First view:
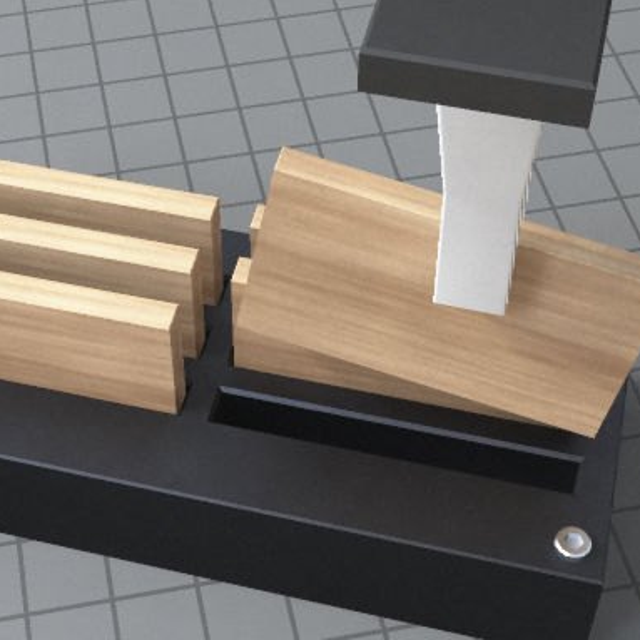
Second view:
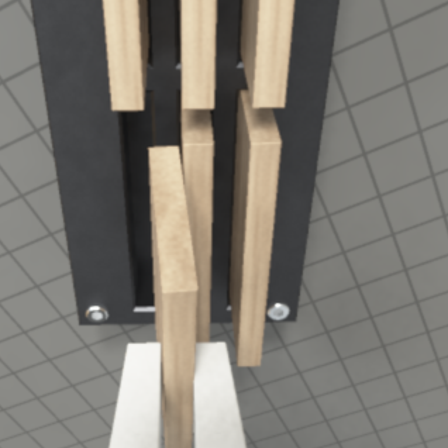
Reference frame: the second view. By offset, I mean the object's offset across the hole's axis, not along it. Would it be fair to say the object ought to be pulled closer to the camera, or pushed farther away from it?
pulled
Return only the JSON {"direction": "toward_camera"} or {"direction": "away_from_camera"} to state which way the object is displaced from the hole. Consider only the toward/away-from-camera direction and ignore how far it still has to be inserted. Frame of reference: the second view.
{"direction": "away_from_camera"}
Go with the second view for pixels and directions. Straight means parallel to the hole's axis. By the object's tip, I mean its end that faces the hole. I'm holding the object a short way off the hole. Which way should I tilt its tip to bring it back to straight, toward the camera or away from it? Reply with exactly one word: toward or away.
away
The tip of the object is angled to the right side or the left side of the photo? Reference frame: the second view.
It is angled to the left side.
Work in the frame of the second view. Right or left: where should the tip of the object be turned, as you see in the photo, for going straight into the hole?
right
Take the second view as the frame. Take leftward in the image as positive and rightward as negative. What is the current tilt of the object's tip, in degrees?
5°
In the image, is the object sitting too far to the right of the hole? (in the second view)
Yes
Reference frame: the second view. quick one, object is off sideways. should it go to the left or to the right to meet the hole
to the left
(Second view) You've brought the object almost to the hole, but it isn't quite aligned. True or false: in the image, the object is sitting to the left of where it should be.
False
